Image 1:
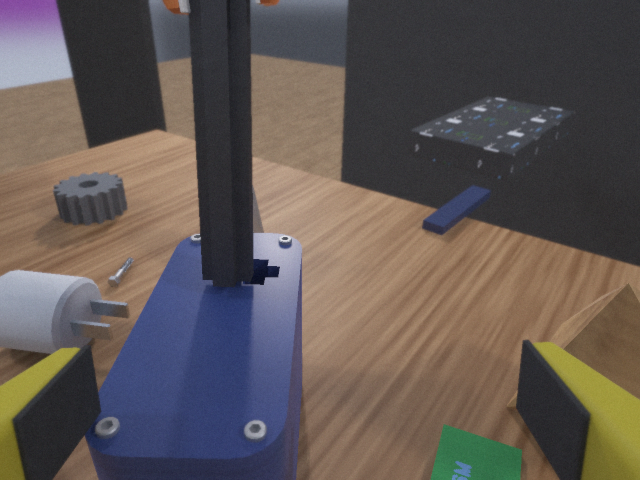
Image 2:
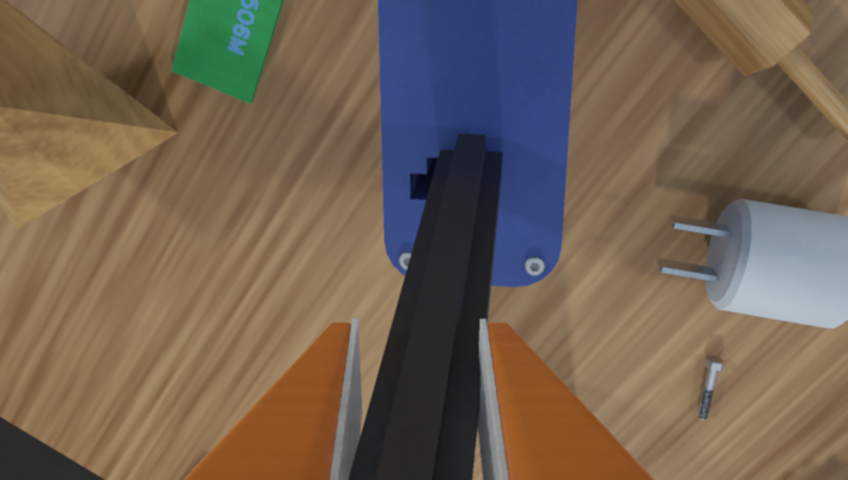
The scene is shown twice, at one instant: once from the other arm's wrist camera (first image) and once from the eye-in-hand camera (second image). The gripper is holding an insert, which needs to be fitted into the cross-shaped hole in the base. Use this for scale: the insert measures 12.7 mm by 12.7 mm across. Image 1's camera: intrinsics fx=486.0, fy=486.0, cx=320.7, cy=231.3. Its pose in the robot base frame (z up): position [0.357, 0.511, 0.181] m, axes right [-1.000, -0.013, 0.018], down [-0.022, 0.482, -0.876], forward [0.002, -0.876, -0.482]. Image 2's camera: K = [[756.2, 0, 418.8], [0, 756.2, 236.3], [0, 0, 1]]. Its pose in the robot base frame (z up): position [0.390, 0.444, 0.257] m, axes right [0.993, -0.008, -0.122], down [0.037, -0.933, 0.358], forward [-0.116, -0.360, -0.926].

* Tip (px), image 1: (228, 276)
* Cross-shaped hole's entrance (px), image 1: (256, 271)
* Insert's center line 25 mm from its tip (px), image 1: (225, 186)
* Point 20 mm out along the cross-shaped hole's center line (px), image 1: (252, 207)
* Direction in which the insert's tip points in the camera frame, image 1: [-0.04, 0.94, 0.34]
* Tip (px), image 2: (471, 163)
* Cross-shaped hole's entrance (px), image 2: (440, 187)
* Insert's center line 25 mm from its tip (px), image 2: (460, 221)
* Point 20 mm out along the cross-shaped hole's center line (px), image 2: (430, 219)
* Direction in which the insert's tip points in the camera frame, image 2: [0.13, -0.50, 0.86]
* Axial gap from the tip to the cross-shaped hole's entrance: 2.3 mm
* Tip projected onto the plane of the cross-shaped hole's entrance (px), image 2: (471, 160)
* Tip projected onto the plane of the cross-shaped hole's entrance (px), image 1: (229, 283)

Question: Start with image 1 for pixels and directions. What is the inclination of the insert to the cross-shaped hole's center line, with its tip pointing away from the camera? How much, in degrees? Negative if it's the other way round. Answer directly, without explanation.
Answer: -9

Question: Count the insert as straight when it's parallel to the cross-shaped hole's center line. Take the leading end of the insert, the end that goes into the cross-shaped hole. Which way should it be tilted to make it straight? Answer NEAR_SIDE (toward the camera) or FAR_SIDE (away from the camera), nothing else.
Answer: FAR_SIDE

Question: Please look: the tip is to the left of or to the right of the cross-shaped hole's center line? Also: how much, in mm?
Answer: Left, 7.6 mm

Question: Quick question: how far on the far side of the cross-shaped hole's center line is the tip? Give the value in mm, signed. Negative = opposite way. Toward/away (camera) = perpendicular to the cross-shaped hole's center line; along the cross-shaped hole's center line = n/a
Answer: -4.7

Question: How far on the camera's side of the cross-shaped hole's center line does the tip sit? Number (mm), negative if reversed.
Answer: 4.7

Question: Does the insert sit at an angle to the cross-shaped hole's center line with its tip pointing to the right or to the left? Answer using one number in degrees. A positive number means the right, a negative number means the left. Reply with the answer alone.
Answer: -3

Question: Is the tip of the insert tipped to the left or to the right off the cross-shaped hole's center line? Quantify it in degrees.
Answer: Left, 3°
